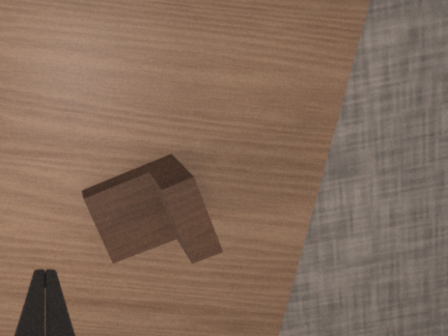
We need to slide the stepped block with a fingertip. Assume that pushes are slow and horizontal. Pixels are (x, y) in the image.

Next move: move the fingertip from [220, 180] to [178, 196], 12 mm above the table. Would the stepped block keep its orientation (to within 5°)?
Yes
